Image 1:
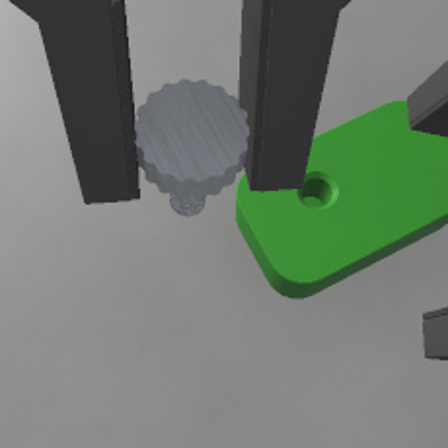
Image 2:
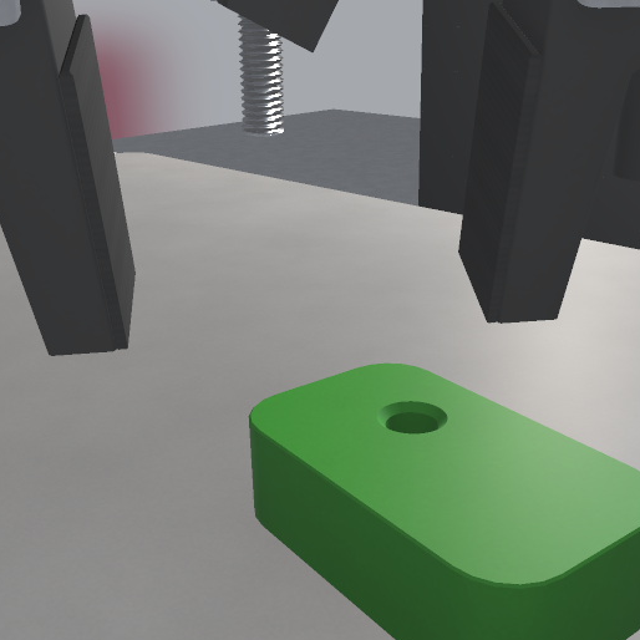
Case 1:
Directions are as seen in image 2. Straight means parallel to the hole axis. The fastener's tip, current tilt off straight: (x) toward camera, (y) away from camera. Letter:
y
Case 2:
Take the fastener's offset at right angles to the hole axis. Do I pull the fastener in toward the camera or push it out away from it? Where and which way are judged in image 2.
Pull it in toward the camera, 30.7 mm.
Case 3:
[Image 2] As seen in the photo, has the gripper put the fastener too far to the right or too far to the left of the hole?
It has put it too far to the left.
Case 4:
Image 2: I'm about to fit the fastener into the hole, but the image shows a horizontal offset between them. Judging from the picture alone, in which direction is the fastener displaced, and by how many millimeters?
Left, 25.7 mm.
